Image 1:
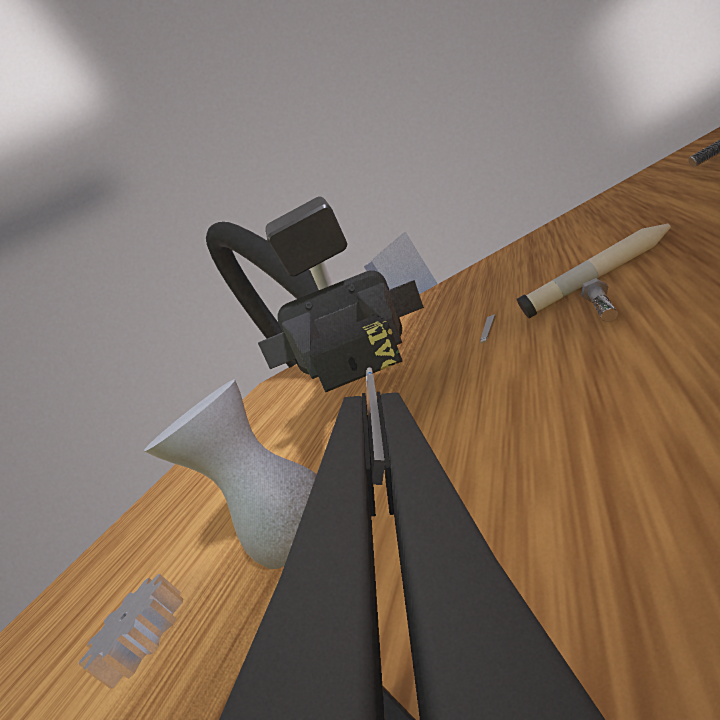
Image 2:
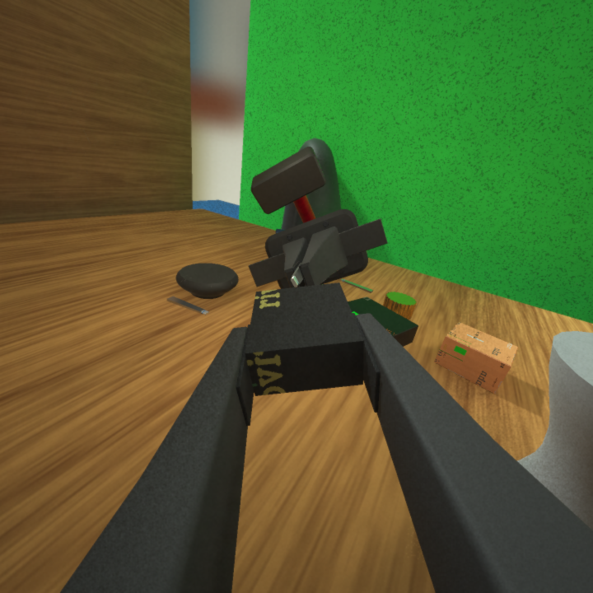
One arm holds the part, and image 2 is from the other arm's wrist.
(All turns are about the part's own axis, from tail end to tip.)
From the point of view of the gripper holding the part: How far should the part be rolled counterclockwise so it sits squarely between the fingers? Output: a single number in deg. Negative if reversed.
9.1

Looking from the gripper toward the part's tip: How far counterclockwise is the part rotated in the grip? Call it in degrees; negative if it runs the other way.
-9.1
